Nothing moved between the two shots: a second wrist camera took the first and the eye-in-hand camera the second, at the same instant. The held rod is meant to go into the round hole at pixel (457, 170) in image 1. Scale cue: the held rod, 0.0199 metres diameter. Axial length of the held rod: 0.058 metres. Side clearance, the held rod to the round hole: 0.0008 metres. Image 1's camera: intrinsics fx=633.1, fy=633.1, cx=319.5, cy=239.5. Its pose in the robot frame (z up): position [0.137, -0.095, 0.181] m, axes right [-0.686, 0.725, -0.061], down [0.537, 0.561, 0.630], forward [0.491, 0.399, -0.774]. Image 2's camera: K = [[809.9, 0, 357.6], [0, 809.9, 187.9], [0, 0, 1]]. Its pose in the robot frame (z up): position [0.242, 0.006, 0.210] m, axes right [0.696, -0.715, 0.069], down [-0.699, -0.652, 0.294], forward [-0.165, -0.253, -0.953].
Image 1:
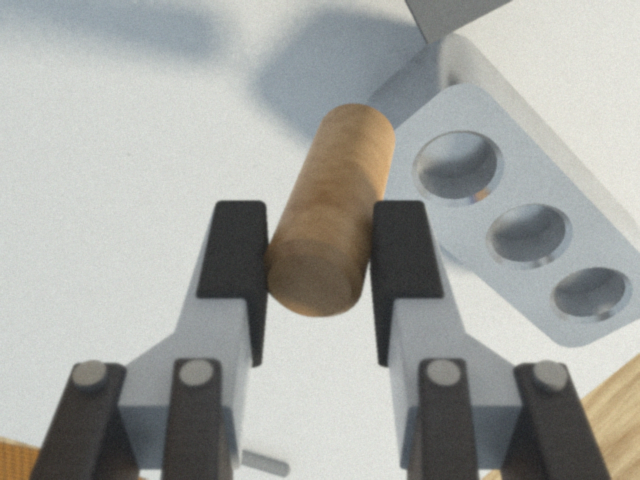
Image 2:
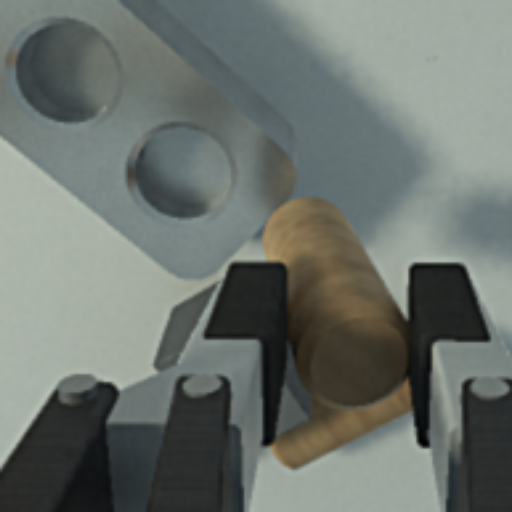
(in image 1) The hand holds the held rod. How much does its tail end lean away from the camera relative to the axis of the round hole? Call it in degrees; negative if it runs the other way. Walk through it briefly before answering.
Tip at [357, 135]
50 mm back along its center line: [317, 260]
If it were straight, that would be at [353, 264]
The difference has a component of 5.2 px towards the camera
At about 3.92 px/mm, that's 5.2 / 3.92 = 1.3 mm
Its tail end leans asin(1.3 / 50) = 1° that way, so its tip points away from the camera
So: -1
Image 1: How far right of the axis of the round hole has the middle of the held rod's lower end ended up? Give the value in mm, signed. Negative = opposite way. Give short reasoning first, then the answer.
Tip at [357, 135], round hole at [457, 170]
Gap along the axis ≈ 5.0 mm
Pushed straight in, it lands at [357, 125]
Its miss has a component of 95.4 px left
Scale that way ≈ 3.79 px/mm
Offset = 95.4 / 3.79 = 25.2 mm
So: -25.2
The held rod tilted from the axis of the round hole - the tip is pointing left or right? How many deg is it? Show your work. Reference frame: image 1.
Tip at [357, 135]
50 mm back along its center line: [317, 260]
If it were straight, that would be at [353, 264]
The difference has a component of 35.1 px left
At about 5.09 px/mm, that's 35.1 / 5.09 = 6.9 mm
Its tail end leans asin(6.9 / 50) = 8° that way, so its tip points right
So: Right, 8°
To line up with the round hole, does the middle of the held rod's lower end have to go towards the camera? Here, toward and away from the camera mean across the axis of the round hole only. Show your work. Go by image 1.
Image 1: tip at [357, 135], round hole at [457, 170]
Image 2: tip at [305, 236], round hole at [182, 176]
Let g be the gap along the axis, d the offset away from image 1's camera, and s the offset to the right in image 1
s ≈ -25.2 mm
In image 1 it looks -14.1 mm out along the axis: 0.55 g + 0.83 d + 0.11 s = -14.1
In image 2 it looks 0.3 mm out along the axis: 0.31 g - 0.76 d + 0.57 s = 0.3
Solving: g = 5.3 mm, d = -17.1 mm
So: No
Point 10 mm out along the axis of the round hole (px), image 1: [461, 191]
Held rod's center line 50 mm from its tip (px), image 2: [350, 340]
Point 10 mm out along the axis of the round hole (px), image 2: [175, 189]
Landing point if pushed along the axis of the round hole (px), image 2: [305, 228]
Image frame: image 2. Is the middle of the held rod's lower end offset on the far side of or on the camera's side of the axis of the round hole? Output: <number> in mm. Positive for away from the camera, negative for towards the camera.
6.5
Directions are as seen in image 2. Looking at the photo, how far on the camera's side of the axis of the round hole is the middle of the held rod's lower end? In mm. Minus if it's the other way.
-6.5
